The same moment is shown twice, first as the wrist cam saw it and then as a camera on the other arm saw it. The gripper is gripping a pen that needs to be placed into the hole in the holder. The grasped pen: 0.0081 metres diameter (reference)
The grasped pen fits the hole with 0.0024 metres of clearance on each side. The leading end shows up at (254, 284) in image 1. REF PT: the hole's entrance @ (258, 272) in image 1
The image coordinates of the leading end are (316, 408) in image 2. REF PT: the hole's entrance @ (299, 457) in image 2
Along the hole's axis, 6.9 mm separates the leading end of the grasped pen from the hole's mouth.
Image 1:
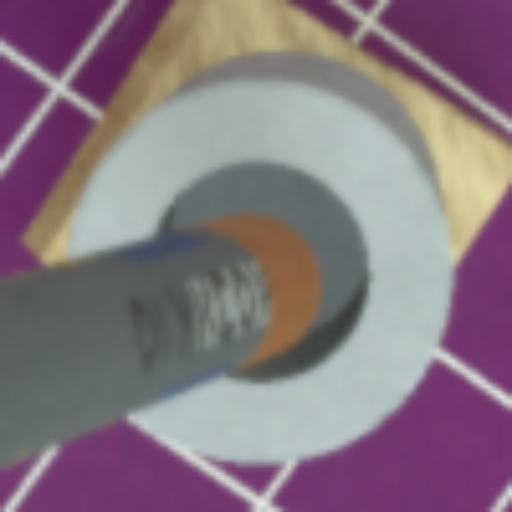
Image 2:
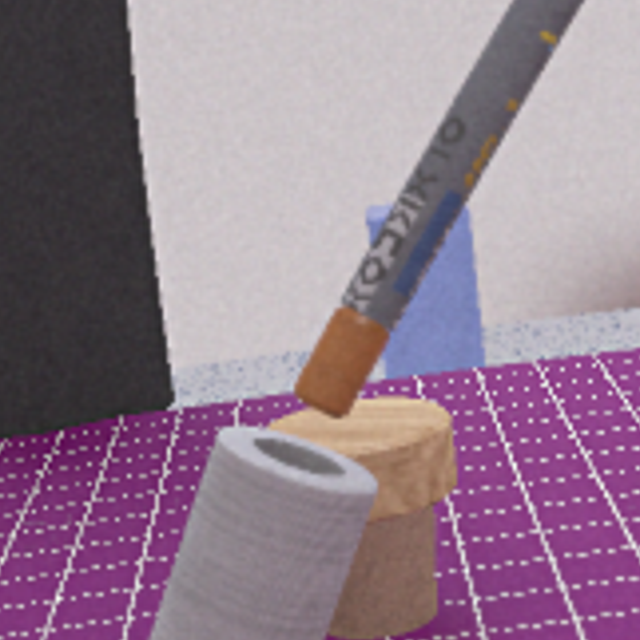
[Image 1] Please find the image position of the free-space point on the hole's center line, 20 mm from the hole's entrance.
(246, 303)
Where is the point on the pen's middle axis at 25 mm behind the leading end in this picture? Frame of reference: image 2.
(410, 239)
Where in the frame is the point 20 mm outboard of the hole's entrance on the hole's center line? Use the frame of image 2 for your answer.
(351, 314)
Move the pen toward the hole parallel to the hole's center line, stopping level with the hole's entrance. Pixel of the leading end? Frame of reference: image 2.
(299, 457)
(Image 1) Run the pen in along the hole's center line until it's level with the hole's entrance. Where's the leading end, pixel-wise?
(258, 273)
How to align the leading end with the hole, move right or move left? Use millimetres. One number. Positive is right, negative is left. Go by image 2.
0.0
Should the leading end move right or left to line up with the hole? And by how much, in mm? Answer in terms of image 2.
0.0 mm
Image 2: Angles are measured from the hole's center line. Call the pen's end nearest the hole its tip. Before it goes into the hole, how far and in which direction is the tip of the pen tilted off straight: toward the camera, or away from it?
7° toward the camera
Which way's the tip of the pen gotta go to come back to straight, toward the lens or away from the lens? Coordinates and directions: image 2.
Away
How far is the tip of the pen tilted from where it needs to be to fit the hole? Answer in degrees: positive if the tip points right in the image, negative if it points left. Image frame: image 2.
-9°
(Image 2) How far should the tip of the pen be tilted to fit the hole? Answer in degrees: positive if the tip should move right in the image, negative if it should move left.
+9°
